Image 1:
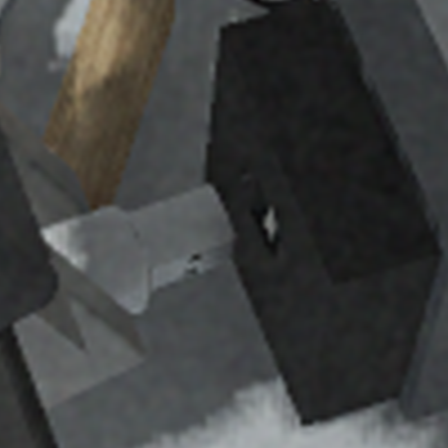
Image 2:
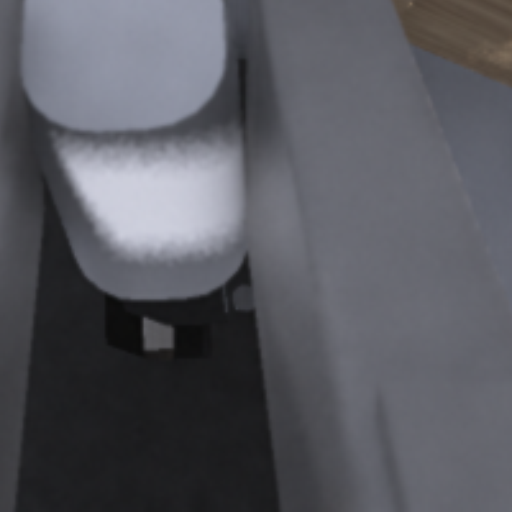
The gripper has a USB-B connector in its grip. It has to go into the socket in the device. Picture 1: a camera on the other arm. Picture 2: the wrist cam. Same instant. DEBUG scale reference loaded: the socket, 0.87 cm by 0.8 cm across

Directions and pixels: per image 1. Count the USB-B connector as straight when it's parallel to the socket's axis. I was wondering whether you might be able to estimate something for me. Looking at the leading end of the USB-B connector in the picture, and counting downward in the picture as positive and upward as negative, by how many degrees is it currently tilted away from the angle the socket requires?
-3°
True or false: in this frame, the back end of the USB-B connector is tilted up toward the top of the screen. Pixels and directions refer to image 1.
False
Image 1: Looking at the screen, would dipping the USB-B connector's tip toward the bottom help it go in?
Yes
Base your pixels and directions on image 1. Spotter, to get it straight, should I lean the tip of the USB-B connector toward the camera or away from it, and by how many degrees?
Toward the camera, 7°
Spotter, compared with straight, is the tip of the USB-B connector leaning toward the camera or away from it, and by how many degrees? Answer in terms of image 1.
Away from the camera, 7°
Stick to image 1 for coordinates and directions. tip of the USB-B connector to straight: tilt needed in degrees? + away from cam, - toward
-7°
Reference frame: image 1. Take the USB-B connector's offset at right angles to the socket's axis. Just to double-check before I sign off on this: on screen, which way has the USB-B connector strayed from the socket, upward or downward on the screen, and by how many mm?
Upward, 1.2 mm
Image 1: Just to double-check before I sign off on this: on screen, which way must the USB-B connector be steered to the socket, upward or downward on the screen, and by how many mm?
Downward, 1.2 mm
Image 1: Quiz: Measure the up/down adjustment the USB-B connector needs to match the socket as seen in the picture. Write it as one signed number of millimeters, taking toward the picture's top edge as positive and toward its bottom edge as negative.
-1.2 mm
